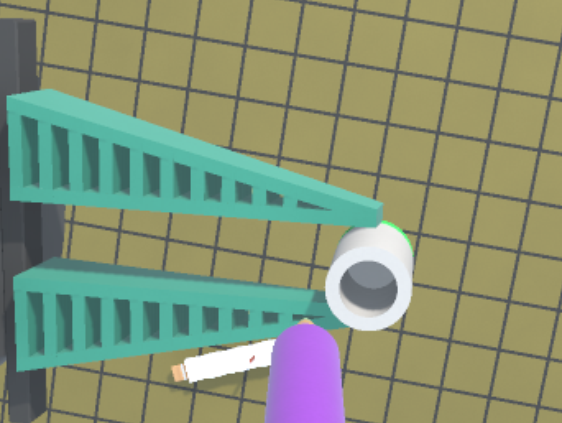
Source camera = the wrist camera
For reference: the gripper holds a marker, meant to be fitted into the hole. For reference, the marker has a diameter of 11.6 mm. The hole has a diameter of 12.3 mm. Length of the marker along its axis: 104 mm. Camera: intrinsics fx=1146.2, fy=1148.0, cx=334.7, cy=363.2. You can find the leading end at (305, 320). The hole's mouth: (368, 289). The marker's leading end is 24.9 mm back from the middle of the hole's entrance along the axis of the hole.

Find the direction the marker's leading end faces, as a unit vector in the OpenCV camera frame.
[-0.02, -0.31, 0.95]

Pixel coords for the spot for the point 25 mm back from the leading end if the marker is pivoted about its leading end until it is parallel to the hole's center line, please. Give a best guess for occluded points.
(290, 361)

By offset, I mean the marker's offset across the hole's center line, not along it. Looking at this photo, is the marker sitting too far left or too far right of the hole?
It's sitting too far left.

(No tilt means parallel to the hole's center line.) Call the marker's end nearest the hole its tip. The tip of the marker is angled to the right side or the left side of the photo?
It is angled to the left side.

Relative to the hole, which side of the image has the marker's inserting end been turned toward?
Left
